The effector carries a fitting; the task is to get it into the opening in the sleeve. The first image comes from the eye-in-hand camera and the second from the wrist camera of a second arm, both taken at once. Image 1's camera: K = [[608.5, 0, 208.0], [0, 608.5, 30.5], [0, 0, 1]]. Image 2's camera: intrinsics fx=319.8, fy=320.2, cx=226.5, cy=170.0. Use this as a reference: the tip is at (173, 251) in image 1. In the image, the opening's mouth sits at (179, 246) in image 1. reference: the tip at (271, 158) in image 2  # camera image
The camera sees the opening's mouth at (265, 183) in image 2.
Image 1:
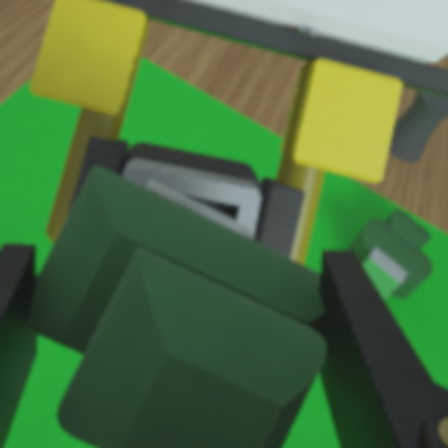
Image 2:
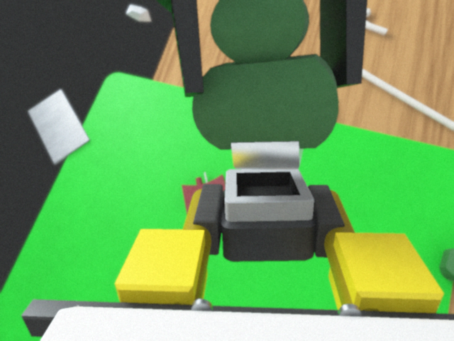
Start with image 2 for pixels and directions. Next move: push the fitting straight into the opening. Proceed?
Not yet. Swing the fitting's back end 4.5 deg to the right, pivoting on its tip. Roll it 15.4 deg anticlockwise, as seen from its back end. Shift the fitting 2 mm to the left and 2 mm away from the viewer. Then push it straight in.
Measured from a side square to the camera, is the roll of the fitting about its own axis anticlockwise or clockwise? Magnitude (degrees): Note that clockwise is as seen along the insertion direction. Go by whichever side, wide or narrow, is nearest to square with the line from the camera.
clockwise, 10.4 deg
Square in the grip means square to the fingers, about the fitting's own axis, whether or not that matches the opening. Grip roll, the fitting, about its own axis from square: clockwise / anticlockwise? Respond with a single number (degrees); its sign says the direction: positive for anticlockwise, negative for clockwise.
-25.4
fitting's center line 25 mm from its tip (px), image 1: (182, 308)
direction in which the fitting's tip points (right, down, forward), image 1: [-0.11, 0.01, 0.99]
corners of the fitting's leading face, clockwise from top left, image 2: (249, 149), (302, 148), (297, 169), (235, 169)
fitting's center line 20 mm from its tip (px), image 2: (267, 101)
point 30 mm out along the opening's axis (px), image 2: (266, 101)
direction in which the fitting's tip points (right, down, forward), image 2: [0.11, 0.92, 0.37]
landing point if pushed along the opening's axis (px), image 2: (270, 185)
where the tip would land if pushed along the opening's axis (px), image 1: (174, 234)
